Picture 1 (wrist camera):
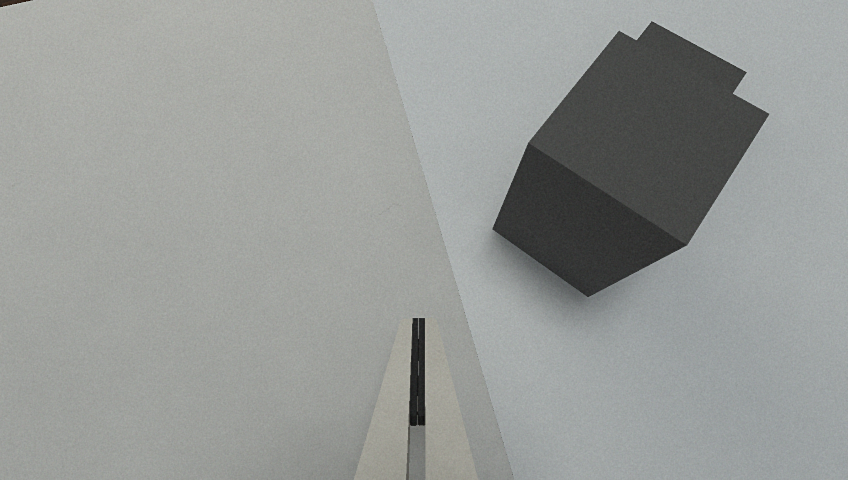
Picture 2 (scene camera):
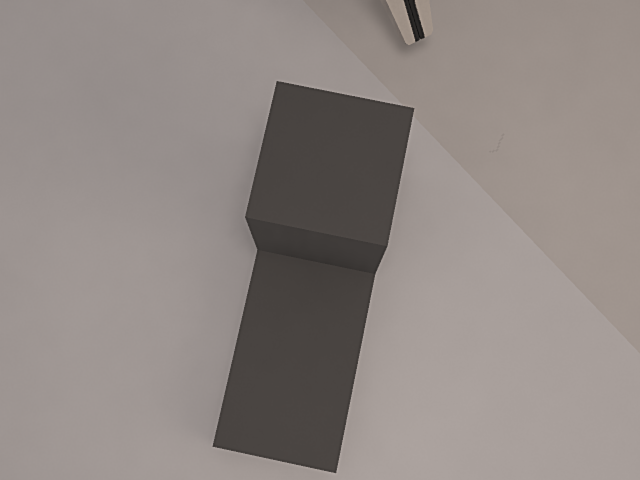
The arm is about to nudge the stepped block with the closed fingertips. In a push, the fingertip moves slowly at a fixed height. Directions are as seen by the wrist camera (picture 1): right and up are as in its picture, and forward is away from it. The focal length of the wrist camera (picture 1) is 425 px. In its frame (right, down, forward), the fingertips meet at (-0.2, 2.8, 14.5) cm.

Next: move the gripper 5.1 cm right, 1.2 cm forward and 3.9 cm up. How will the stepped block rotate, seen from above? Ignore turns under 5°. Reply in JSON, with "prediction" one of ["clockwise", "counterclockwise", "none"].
{"prediction": "none"}

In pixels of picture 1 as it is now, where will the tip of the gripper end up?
(558, 211)

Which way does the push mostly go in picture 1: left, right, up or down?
right
